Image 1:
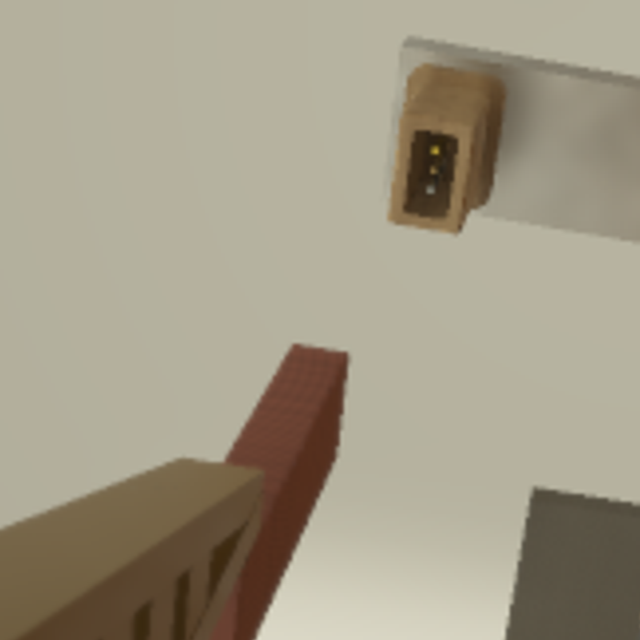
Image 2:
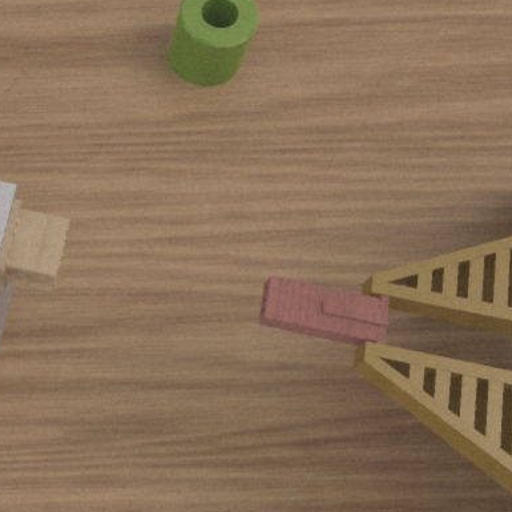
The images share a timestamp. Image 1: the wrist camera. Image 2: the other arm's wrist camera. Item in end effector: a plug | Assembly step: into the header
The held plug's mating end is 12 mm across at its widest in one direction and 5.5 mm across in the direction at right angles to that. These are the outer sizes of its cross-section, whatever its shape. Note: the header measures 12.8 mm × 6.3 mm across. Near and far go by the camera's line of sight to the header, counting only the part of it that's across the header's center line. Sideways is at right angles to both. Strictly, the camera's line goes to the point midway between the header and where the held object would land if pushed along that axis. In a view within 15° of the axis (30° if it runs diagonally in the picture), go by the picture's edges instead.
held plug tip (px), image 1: (315, 401)
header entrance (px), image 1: (430, 175)
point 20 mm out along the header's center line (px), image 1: (396, 241)
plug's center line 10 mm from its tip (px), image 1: (280, 468)
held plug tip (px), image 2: (264, 299)
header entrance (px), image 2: (61, 256)
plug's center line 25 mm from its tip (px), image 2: (362, 320)
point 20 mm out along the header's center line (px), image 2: (137, 272)
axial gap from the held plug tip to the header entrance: 53.1 mm
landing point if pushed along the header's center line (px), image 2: (61, 256)
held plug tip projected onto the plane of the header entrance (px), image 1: (430, 175)
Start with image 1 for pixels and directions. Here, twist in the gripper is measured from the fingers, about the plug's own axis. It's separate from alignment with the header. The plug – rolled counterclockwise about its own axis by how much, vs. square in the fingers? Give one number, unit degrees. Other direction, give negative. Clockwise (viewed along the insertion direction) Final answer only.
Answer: 0
